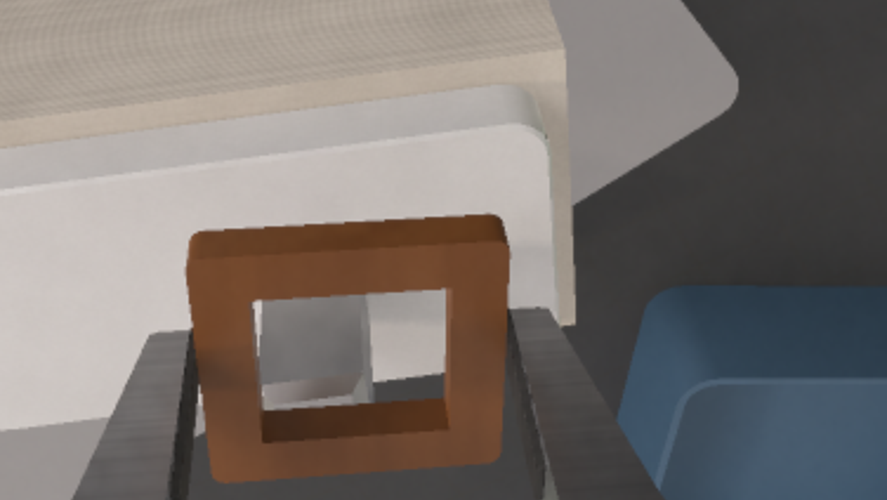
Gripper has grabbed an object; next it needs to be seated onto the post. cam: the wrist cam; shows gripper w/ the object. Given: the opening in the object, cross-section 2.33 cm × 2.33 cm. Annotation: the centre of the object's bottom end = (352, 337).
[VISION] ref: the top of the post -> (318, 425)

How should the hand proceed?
Tilt the object's rear end 2° away from the camera, pivoting on its leading end. Twist it 6° counterclockwise, as seen from its rear end. Shift the object 0.47 cm left and 2.70 cm away from the camera. Then push it straight on.
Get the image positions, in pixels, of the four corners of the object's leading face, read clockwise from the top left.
(187, 229), (503, 211), (494, 430), (215, 450)
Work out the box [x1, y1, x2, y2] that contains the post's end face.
[273, 394, 361, 456]
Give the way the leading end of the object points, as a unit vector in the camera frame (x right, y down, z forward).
[-0.08, -0.47, 0.88]
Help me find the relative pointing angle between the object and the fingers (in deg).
0°
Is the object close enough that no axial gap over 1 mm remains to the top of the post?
No
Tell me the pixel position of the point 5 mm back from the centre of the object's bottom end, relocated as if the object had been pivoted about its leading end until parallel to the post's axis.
(353, 369)
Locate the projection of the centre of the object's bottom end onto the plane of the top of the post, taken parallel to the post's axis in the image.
(350, 285)
